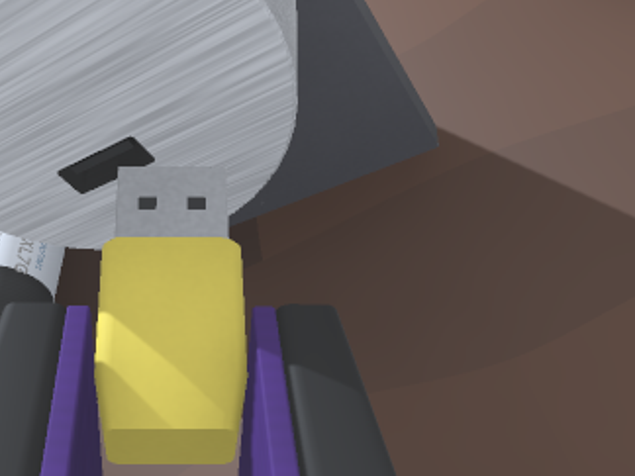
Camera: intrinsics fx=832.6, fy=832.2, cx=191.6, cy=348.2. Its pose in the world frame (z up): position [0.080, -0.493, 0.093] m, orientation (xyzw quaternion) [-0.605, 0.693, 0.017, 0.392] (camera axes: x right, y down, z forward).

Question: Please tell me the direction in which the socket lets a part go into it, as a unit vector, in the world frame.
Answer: [1.00, -0.02, 0.00]

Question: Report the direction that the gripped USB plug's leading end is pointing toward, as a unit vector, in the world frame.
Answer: [1.00, 0.05, 0.01]

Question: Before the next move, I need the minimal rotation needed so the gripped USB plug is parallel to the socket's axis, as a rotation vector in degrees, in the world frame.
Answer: [0, 1, -4]

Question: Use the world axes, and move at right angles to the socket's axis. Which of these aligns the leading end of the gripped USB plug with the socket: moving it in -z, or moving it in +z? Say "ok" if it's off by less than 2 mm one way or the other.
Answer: ok

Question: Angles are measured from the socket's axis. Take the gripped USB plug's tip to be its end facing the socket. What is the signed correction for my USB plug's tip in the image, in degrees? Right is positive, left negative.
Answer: 4°

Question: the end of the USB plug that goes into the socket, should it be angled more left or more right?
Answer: right

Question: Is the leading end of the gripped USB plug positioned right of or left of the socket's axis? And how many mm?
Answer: right, 8.1 mm

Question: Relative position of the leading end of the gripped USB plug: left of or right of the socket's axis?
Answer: right

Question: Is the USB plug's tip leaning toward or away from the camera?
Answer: It's leaning away from the camera.

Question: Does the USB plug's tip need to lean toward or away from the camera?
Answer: It needs to lean toward the camera.

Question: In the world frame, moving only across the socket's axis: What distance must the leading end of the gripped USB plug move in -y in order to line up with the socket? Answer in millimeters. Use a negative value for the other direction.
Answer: -12.1

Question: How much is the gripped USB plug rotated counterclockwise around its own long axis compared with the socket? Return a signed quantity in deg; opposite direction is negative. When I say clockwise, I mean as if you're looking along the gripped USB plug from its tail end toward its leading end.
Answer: -36

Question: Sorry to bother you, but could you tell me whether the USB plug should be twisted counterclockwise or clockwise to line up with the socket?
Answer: Counterclockwise

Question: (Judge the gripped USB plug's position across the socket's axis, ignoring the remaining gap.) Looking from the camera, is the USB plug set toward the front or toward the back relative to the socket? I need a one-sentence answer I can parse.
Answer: It is set toward the front.

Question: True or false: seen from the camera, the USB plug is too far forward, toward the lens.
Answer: True
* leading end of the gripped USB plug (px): [172, 179]
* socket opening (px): [105, 166]
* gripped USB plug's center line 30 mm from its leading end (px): [170, 412]
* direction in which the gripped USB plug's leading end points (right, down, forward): [-0.01, -0.84, 0.54]
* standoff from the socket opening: 8.8 mm
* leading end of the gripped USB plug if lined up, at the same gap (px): [97, 220]
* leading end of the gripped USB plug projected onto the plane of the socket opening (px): [177, 123]
